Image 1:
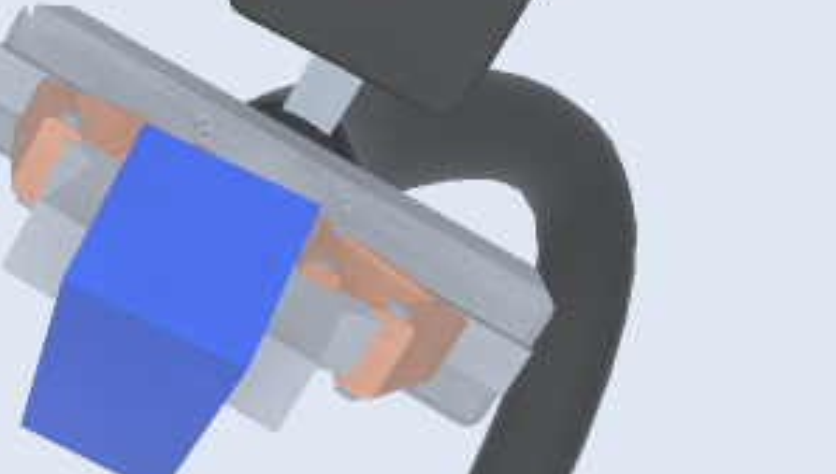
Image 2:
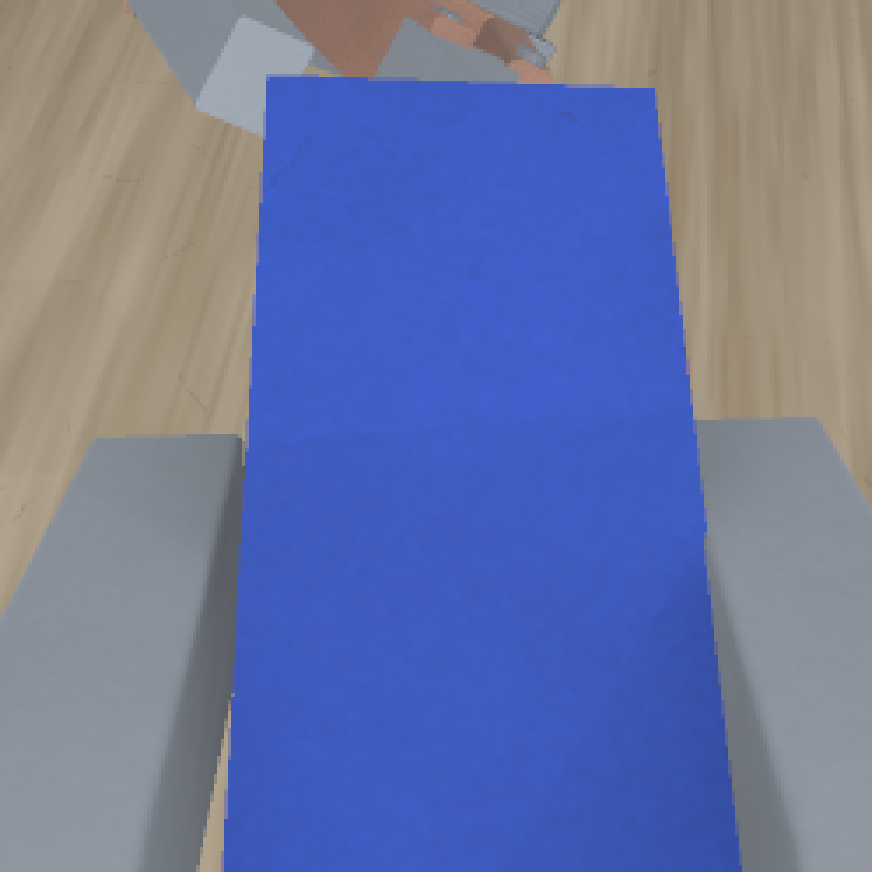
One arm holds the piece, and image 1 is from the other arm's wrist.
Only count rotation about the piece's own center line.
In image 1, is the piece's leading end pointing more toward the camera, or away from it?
Toward

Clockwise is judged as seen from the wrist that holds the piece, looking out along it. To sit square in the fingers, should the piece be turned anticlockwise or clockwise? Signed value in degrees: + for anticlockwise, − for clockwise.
5.6

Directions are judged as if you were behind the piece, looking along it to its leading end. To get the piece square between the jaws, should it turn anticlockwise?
Yes

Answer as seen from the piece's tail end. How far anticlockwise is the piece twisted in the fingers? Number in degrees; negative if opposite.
-5.6

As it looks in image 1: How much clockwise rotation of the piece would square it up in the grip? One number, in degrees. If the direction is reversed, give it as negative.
5.6
